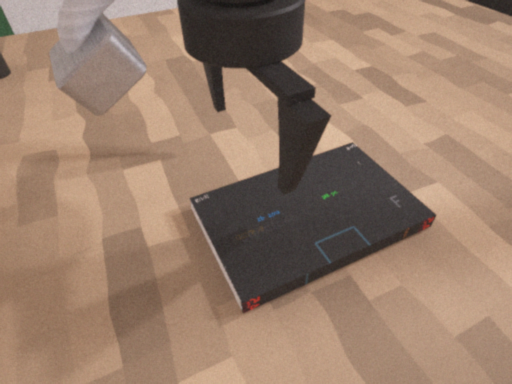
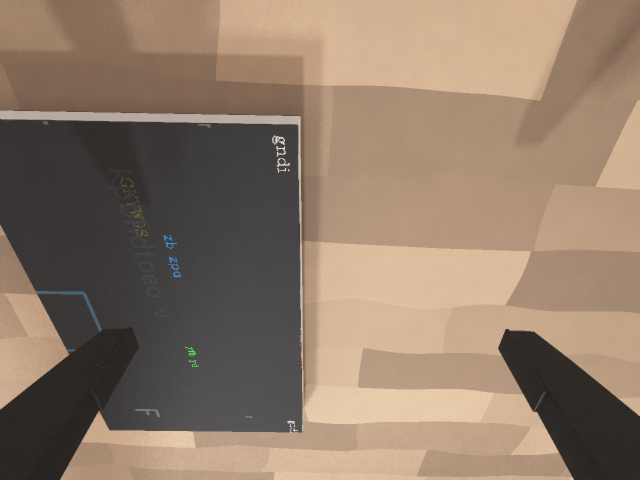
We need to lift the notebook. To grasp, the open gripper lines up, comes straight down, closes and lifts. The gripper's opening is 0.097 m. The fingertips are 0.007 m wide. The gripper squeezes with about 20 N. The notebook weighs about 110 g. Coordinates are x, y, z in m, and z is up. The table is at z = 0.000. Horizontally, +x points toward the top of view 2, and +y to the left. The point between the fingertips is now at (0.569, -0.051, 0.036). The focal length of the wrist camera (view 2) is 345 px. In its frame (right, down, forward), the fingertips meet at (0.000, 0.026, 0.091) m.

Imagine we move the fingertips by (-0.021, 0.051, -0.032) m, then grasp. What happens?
It's held firmly, and lifts cleanly.
